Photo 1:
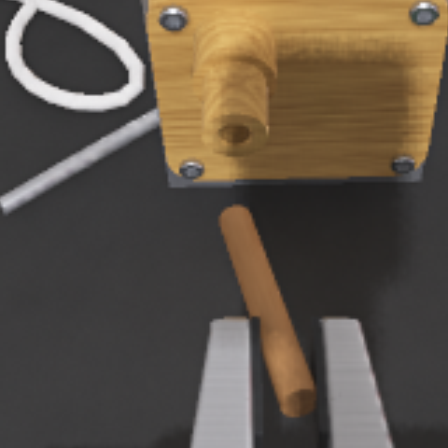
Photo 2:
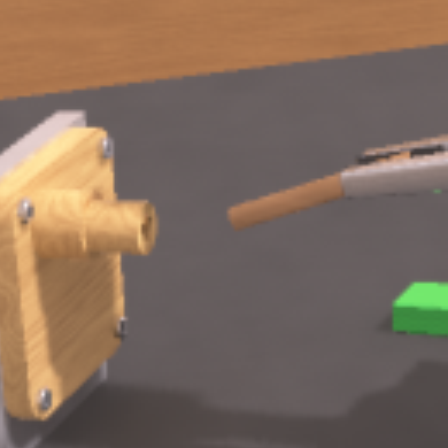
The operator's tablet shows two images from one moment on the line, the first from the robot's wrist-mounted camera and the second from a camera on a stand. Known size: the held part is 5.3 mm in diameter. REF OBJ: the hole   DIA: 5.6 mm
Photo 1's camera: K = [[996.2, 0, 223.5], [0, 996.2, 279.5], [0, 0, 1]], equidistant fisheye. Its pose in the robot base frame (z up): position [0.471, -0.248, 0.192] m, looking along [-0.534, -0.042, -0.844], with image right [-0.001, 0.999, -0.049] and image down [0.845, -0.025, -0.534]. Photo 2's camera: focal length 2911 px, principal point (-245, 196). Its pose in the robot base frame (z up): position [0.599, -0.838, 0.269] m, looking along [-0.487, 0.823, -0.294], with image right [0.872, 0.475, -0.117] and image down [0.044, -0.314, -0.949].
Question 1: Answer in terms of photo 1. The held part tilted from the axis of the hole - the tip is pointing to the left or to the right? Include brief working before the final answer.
Tip at (234, 218)
30 mm back along its center line: (278, 342)
If it were straight, that would be at (235, 383)
The difference has a component of 41.9 px to the right
At about 6.88 px/mm, that's 41.9 / 6.88 = 6.1 mm
Its tail end leans asin(6.1 / 30) = 12° that way, so its tip points to the left
So: left
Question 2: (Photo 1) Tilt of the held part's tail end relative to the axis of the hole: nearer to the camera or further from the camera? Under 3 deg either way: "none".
nearer
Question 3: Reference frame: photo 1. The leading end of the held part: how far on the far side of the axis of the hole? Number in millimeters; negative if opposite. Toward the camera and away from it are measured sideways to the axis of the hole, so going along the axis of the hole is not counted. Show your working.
Photo 1: tip at (234, 218), hole at (234, 135)
Photo 2: tip at (232, 219), hole at (146, 228)
Let g be the gap along the axis, d the offset away from photo 1's camera, and s the offset to the right in photo 1
s ≈ -0.1 mm
In photo 1 it looks 13.7 mm out along the axis: 0.76 g + 0.65 d = 13.7
In photo 2 it looks -3.1 mm across the axis (down is positive): 0.95 d - 0.31 s = -3.1
Solving: g = 20.8 mm, d = -3.3 mm
So: -3.3
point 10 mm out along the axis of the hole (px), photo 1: (235, 179)
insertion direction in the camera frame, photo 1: [0.00, -0.85, 0.53]
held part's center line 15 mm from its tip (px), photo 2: (296, 199)
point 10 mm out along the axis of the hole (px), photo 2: (188, 230)
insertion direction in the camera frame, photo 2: [-0.87, -0.04, 0.49]
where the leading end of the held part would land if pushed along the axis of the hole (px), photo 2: (145, 215)
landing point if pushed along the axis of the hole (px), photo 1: (234, 124)
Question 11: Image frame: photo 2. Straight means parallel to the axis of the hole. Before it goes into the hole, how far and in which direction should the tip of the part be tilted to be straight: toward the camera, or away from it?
6° away from the camera
